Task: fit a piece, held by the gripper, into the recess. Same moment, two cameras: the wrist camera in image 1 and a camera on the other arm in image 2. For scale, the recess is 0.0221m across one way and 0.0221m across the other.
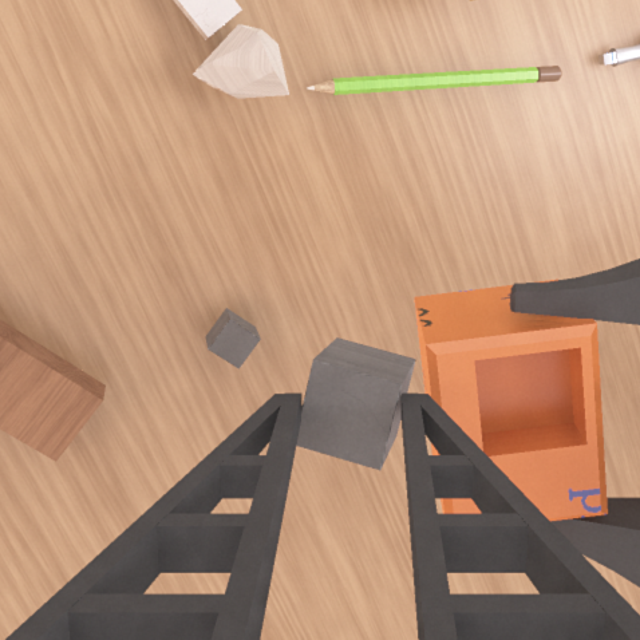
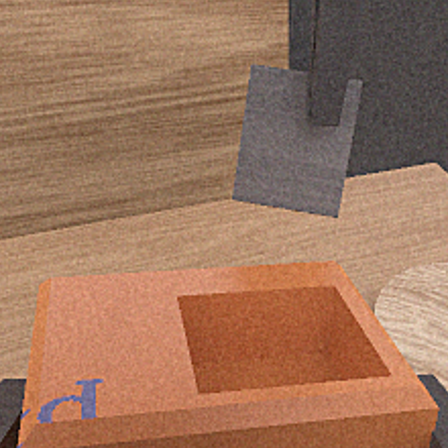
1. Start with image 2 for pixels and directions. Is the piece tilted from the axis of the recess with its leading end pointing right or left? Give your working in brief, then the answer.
Leading end at (288, 201)
10 mm back along its center line: (298, 140)
If it were straight, that would be at (292, 142)
The difference has a component of 6.4 px right
At about 6.27 px/mm, that's 6.4 / 6.27 = 1.0 mm
Its tail end leans asin(1.0 / 10) = 6° that way, so its leading end points left
Final answer: Left
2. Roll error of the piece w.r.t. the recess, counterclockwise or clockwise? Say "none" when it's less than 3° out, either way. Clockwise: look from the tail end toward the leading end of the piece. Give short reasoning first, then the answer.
Across its leading end, its midline runs from (239, 193) to (338, 210)
Matched to the recess, that would run from (240, 196) to (335, 207)
So it's rolled about 20° clockwise
Final answer: Clockwise
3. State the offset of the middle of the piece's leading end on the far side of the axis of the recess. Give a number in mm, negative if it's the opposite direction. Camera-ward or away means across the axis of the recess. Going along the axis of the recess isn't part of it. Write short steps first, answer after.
Image 2: leading end at (288, 201), recess at (275, 332)
Image 1: leading end at (367, 386), recess at (531, 403)
Let g be the gap along the axis, d the offset away from image 2's camera, and s the offset to the right in image 2
s ≈ 0.8 mm
In image 2 it looks 21.6 mm out along the axis: 0.85 g + 0.52 d = 21.6
In image 1 it looks -28.1 mm across the axis (right is positive): -0.82 d + 0.58 s = -28.1
Solving: g = 4.1 mm, d = 34.8 mm
Final answer: 34.8
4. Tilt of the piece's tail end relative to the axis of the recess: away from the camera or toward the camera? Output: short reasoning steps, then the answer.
If it were straight, the piece would be seen about 69° from end-on
It's seen about 81° from end-on
Its tail end leans 81 - 69 = 12° away from the camera, so its leading end points toward the camera
Final answer: Away
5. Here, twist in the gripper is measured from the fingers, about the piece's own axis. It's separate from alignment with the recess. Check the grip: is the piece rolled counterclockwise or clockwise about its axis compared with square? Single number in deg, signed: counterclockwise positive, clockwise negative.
-13
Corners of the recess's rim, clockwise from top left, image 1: (474, 360), (581, 347), (587, 444), (483, 457)
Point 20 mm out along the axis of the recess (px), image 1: (553, 446)
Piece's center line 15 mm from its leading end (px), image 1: (352, 407)
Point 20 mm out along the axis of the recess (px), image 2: (284, 178)
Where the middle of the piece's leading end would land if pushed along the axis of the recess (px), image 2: (287, 223)
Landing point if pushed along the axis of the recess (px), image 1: (366, 379)
